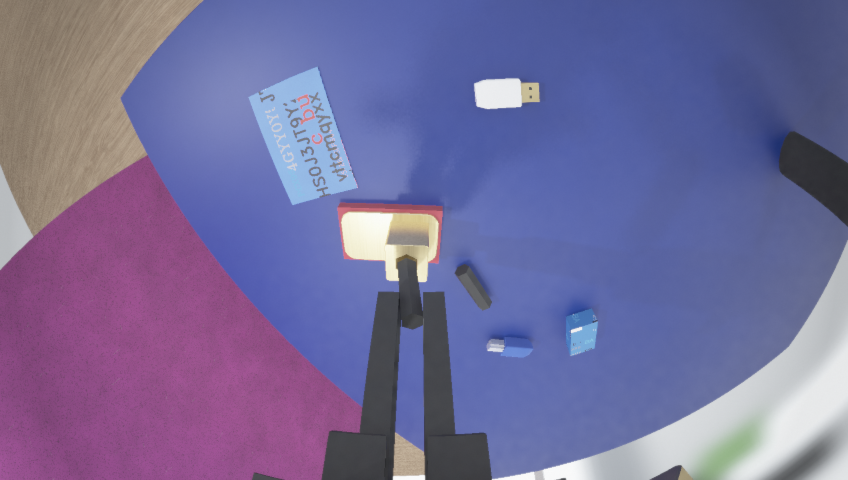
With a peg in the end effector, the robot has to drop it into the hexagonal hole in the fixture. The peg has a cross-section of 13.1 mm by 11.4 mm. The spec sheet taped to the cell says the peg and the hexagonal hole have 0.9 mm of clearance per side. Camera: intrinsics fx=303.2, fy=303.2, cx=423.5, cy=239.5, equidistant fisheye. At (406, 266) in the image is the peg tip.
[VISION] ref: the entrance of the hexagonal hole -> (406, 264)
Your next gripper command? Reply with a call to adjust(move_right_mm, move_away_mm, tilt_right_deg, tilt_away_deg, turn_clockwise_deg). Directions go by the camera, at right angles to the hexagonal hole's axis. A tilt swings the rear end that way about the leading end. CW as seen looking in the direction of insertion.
adjust(-0.2, 0.1, -8, 1, 2)
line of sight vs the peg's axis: 39°
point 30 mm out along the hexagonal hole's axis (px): (402, 297)
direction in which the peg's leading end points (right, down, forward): [-0.11, -0.56, 0.82]
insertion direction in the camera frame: [0.02, -0.56, 0.83]
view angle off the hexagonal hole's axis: 39°
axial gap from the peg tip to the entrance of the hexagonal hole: 0.0020 m
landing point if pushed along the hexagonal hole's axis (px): (406, 264)
